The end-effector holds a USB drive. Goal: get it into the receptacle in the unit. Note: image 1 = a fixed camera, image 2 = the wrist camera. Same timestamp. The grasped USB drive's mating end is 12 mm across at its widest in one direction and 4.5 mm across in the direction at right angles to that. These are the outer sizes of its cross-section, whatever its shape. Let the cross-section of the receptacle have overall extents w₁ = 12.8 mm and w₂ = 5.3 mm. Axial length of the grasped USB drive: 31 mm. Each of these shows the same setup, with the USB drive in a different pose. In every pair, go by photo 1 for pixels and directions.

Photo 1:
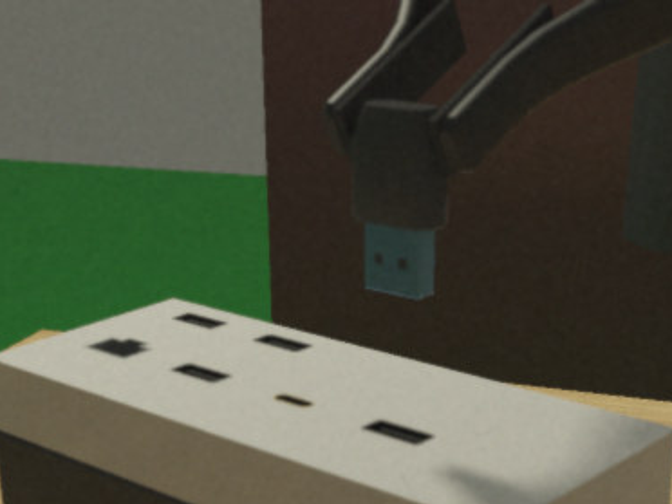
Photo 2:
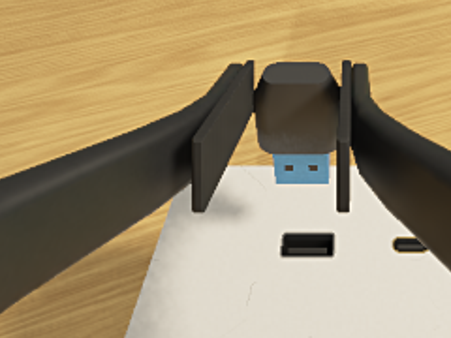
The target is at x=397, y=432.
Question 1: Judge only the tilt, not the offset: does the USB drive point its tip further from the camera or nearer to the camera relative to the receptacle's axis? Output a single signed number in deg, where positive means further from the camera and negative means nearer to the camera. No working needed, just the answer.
0.0
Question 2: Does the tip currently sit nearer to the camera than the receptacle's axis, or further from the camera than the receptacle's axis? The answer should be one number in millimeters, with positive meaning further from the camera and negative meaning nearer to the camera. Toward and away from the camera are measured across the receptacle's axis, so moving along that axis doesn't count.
0.0
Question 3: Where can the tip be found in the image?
x=398, y=290
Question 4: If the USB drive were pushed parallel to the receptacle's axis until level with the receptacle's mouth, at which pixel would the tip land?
x=397, y=432

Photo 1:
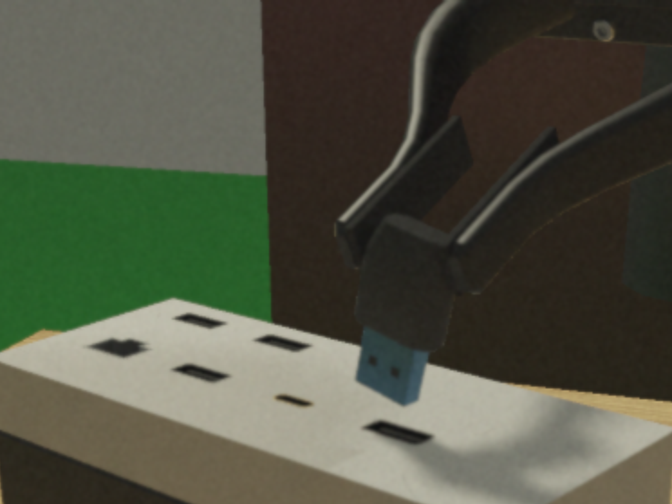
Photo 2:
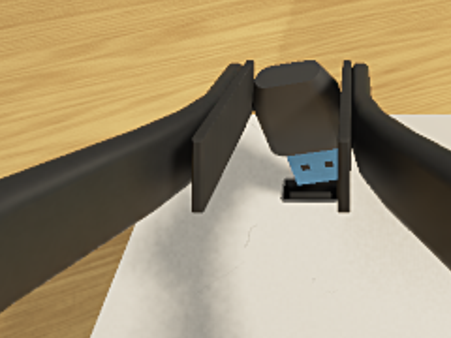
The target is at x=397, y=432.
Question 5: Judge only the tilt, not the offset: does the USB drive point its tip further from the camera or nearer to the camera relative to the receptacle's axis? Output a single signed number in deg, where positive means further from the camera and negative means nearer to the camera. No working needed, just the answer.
6.8
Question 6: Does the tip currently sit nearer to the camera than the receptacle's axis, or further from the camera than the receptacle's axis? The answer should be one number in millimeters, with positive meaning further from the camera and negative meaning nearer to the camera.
2.6
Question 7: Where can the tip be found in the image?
x=386, y=391
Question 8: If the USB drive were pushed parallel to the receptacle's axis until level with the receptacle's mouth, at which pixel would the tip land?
x=386, y=426

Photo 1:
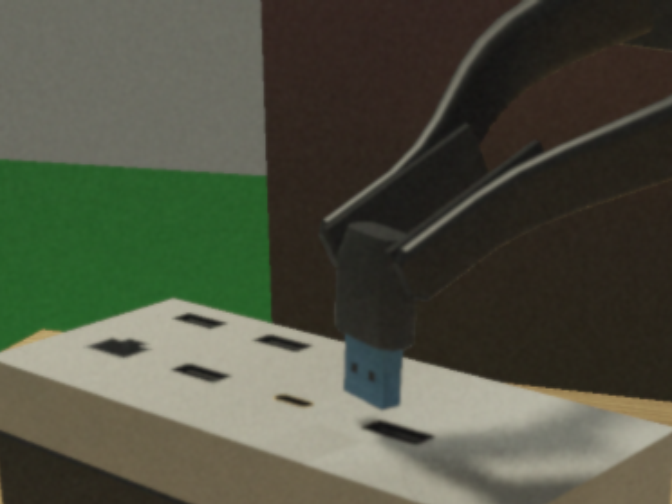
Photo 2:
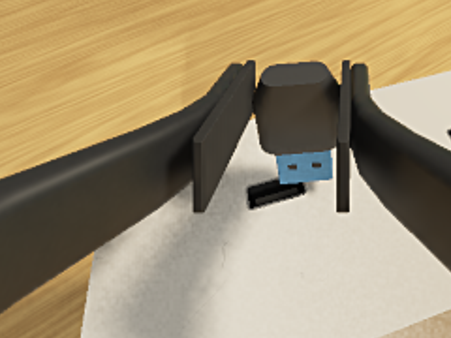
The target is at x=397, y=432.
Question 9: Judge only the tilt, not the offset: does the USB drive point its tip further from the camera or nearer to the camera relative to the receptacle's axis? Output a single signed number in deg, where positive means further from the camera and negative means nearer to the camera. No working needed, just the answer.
0.7
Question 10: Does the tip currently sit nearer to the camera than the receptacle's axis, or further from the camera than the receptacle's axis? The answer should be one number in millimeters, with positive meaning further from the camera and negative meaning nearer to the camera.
5.4
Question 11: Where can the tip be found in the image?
x=371, y=398
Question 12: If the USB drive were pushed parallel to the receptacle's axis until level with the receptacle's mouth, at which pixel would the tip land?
x=371, y=421

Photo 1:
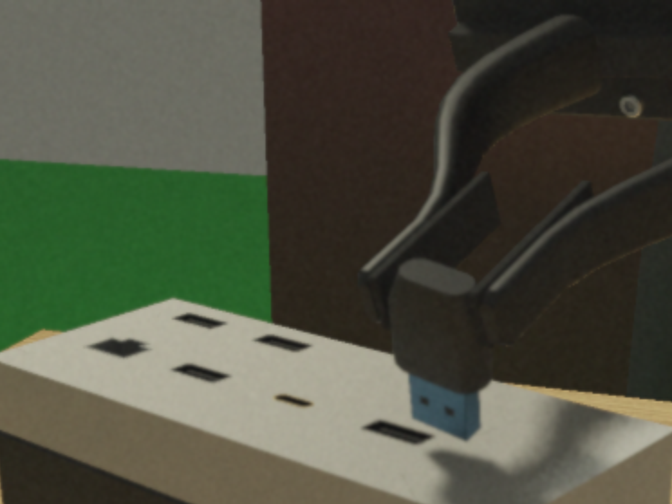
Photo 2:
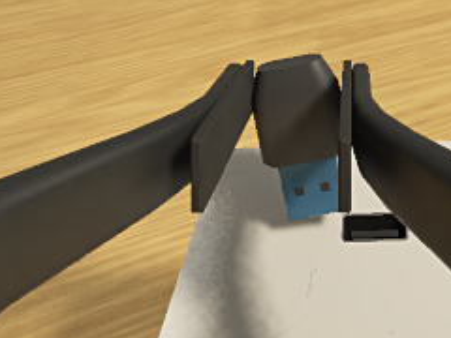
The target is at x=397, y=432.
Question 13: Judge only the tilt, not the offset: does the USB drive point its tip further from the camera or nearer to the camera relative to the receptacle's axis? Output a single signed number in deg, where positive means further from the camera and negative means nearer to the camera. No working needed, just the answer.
19.8
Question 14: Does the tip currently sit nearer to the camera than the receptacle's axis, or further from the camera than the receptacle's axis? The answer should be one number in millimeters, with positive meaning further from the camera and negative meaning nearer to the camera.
-7.5
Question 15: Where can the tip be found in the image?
x=446, y=423
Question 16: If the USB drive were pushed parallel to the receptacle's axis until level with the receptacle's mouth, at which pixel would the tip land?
x=445, y=448

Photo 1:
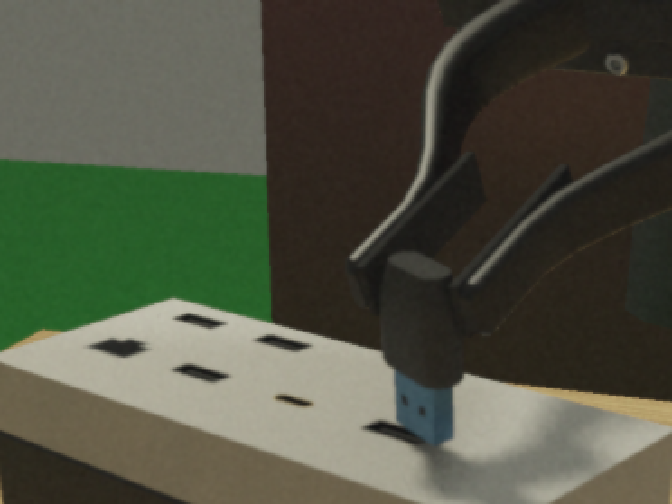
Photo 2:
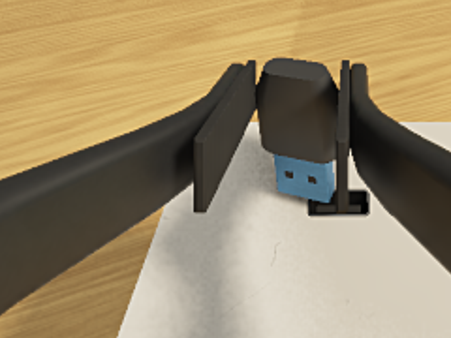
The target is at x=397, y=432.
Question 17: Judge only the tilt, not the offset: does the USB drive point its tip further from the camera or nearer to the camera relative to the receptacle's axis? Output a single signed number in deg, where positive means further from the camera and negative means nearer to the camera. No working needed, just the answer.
7.5
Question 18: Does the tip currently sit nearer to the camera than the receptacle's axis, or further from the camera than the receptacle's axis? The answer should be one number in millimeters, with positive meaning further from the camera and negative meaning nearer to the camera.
-5.4
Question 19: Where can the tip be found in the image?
x=424, y=430
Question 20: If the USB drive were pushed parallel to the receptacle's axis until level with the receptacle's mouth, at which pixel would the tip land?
x=424, y=443
